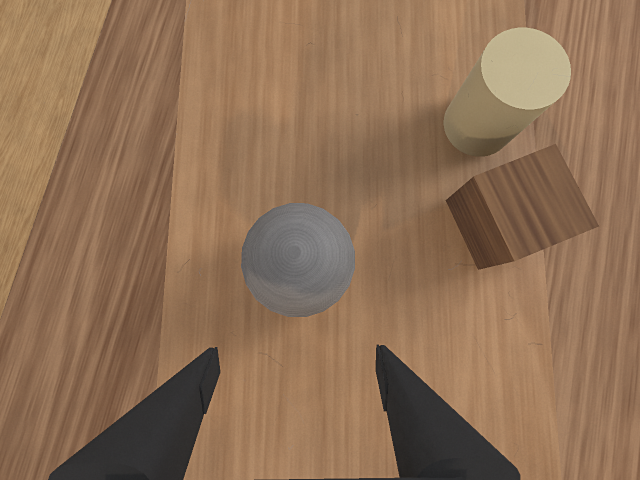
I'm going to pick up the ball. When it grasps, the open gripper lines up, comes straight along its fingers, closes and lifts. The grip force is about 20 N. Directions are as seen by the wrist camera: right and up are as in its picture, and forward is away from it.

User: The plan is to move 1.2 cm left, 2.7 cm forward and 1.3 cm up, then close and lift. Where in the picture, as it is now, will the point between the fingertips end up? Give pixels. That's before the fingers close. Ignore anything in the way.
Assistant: [275, 313]

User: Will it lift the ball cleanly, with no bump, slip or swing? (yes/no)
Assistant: no
